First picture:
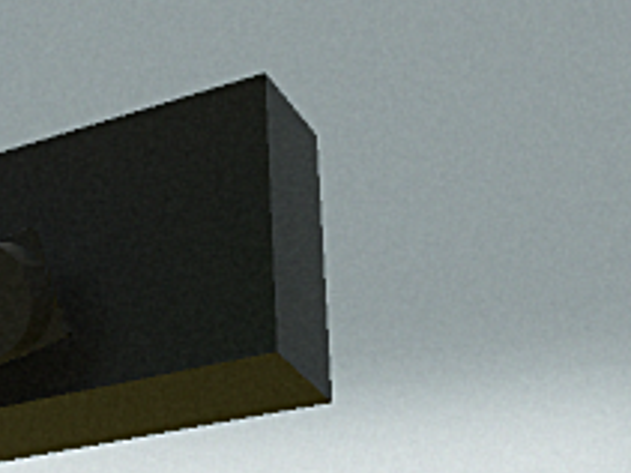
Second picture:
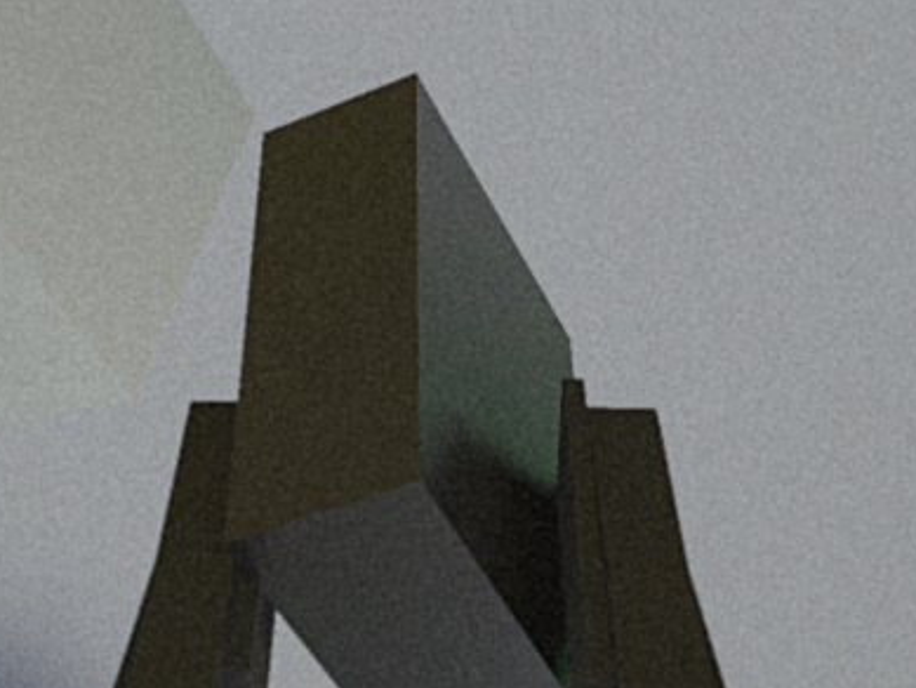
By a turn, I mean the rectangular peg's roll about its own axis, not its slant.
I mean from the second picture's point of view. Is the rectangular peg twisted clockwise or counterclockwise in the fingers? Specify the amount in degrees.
26° counterclockwise
